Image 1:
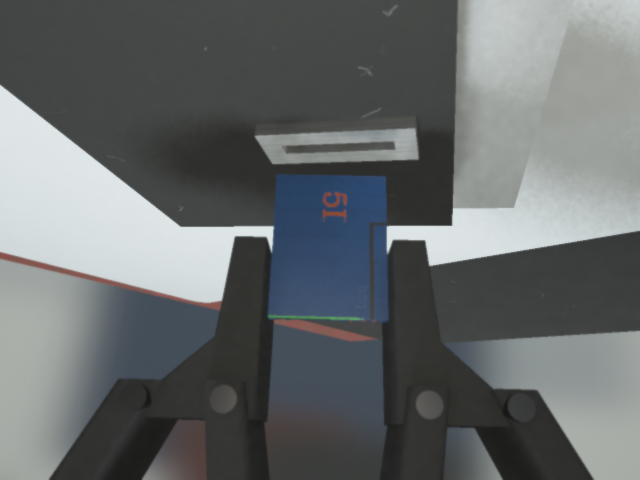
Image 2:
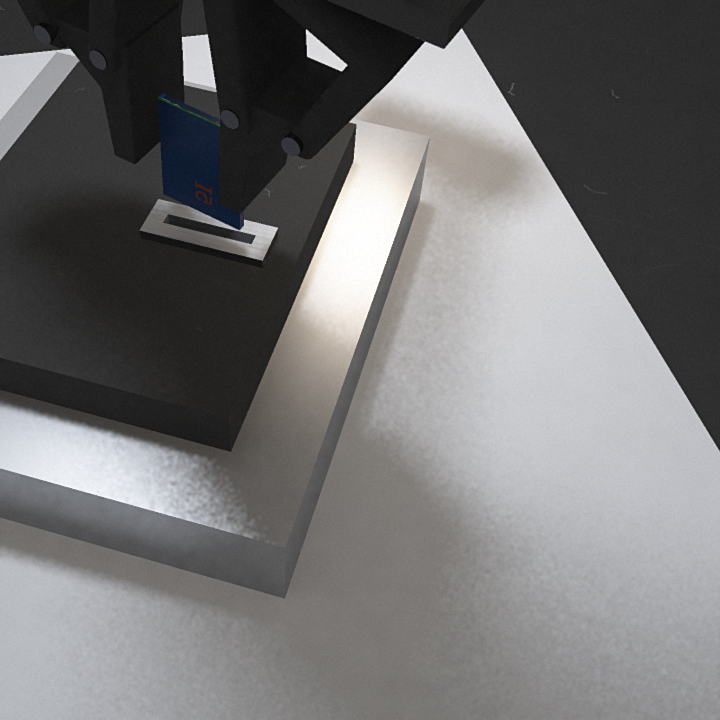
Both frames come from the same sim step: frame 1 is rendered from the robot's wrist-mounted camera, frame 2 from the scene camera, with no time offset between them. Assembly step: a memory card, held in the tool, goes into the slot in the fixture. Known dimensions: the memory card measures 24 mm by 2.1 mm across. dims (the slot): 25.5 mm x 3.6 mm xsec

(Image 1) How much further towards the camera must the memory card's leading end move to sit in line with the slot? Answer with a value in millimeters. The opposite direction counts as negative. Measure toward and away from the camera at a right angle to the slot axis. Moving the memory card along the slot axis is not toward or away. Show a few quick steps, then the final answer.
Image 1: leading end at (331,177), slot at (337,147)
Image 2: leading end at (203,210), slot at (209,229)
Let g be the gap along the axis, d the offset away from image 1's camera, and s the offset to the right in image 1
s ≈ -0.9 mm
In image 1 it looks 6.5 mm out along the axis: 0.87 g + 0.49 d = 6.5
In image 2 it looks 5.0 mm out along the axis: 0.72 g - 0.55 d - 0.42 s = 5.0
Solving: g = 7.0 mm, d = 0.8 mm
Answer: 0.8
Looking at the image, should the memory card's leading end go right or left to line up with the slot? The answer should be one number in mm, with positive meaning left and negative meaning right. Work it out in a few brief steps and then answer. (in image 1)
Leading end at (331,177), slot at (337,147)
Gap along the axis ≈ 7.0 mm
Pushed straight in, it lands at (333,149)
Its miss has a component of 4.1 px left
Scale that way ≈ 4.44 px/mm
Offset = 4.1 / 4.44 = 0.9 mm
Answer: -0.9
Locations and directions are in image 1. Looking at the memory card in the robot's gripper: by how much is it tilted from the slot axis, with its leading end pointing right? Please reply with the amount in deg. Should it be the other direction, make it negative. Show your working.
Leading end at (331,177)
30 mm back along its center line: (328,310)
If it were straight, that would be at (319,310)
The difference has a component of 8.4 px right
At about 4.94 px/mm, that's 8.4 / 4.94 = 1.7 mm
Its back end leans asin(1.7 / 30) = 3° that way, so its leading end points left
Answer: -3
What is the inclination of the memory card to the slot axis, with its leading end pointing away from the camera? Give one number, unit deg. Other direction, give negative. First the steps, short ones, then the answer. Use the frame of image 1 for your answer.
Leading end at (331,177)
30 mm back along its center line: (328,310)
If it were straight, that would be at (319,310)
The difference has a component of 0.4 px closer to the camera
At about 1.02 px/mm, that's 0.4 / 1.02 = 0.4 mm
Its back end leans asin(0.4 / 30) = 1° that way, so its leading end points farther from the camera
Answer: 1
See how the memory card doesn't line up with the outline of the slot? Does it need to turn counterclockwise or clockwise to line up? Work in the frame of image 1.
counterclockwise
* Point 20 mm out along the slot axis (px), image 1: (330,230)
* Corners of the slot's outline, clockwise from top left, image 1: (281,145), (394,141), (395,149), (285,153)
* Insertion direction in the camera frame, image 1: [0.08, -0.94, 0.33]
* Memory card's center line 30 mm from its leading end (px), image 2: (202,120)
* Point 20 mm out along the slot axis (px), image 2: (204,172)
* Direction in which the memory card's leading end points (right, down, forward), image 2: [-0.13, 0.60, 0.79]
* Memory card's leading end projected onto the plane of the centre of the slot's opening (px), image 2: (204,229)
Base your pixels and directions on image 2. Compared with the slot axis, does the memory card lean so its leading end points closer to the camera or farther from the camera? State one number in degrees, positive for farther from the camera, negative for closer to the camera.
1
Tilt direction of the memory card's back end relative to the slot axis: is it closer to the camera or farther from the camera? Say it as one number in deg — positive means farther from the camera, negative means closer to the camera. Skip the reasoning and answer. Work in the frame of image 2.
-1
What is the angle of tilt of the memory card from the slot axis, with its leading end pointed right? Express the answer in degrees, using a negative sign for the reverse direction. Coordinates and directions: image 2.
-3
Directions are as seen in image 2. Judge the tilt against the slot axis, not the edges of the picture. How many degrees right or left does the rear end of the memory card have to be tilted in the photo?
3° left.
